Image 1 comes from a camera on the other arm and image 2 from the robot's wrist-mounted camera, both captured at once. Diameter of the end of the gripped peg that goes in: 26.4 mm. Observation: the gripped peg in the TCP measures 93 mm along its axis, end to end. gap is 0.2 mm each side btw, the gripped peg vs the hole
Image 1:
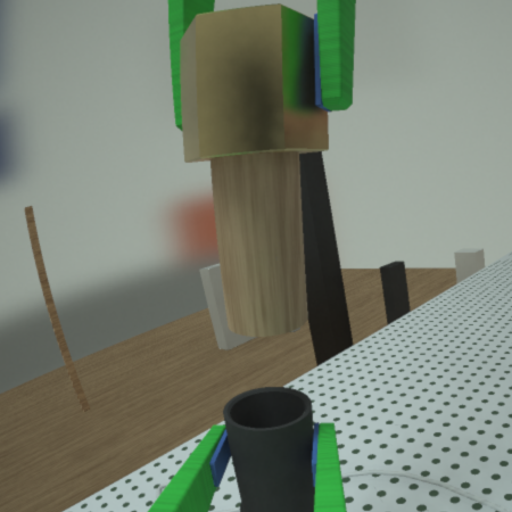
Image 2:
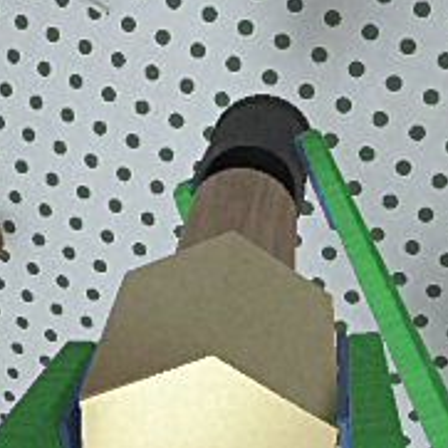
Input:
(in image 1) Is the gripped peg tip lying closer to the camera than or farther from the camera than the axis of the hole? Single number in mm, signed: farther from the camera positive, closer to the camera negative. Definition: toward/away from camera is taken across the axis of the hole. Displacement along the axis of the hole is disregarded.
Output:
2
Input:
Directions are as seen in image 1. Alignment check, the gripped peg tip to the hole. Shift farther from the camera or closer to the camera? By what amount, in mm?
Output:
2 mm closer
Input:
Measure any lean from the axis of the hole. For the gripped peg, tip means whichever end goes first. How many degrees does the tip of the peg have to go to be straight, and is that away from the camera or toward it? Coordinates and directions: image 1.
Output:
5°, toward the camera
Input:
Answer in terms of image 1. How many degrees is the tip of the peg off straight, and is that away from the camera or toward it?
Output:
5°, away from the camera
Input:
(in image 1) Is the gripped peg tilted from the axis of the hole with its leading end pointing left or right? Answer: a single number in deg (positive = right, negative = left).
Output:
1
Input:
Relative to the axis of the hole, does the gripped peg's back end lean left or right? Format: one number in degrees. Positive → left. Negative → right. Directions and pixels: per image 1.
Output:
1
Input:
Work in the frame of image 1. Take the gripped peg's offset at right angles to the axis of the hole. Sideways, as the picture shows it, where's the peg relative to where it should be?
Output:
Too far right
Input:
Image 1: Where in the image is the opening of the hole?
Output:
[267, 406]
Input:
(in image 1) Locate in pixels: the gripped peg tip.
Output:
[267, 320]
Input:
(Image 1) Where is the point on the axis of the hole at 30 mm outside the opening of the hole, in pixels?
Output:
[258, 324]
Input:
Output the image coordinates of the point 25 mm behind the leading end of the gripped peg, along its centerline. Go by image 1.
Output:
[260, 244]
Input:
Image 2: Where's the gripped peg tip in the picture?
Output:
[242, 219]
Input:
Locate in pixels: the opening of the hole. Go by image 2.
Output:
[247, 193]
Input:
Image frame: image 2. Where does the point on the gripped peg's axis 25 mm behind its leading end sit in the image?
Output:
[234, 267]
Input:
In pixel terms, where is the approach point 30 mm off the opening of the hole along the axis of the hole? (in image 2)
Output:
[235, 231]
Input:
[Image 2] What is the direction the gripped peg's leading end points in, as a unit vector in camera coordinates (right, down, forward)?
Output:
[-0.09, -0.30, 0.95]
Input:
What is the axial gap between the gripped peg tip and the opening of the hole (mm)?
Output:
31
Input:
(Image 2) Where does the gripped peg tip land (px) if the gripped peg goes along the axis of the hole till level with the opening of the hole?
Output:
[253, 182]
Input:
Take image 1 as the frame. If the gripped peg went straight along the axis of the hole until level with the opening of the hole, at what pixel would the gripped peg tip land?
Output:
[276, 403]
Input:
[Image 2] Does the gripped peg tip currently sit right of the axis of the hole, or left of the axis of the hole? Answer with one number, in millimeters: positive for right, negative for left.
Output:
1
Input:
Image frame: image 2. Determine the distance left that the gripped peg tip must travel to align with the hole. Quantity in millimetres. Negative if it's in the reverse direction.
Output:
1
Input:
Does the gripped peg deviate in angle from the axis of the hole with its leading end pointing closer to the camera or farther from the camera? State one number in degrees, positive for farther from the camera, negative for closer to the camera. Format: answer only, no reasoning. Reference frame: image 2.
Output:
-4
